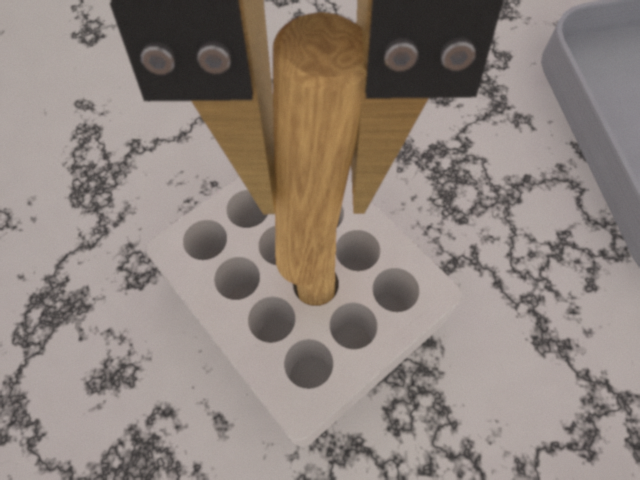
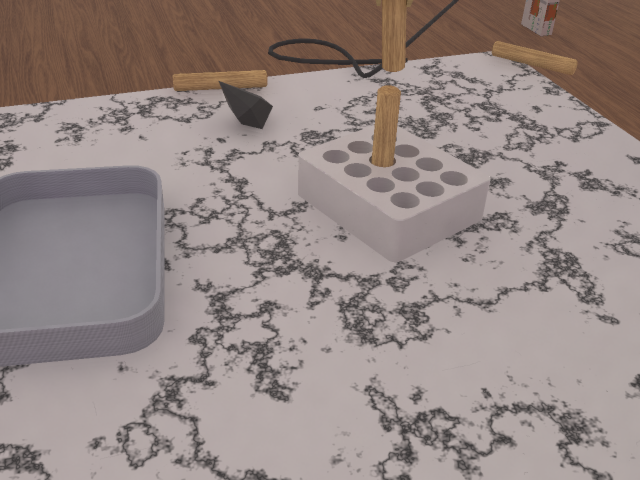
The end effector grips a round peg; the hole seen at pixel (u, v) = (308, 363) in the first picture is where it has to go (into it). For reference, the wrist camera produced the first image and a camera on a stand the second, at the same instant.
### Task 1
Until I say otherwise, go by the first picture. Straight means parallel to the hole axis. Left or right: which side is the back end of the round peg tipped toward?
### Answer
Right
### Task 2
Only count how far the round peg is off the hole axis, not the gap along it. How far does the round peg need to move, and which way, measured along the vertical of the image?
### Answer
17.1 mm toward the bottom
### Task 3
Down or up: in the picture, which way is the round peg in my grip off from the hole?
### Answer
up
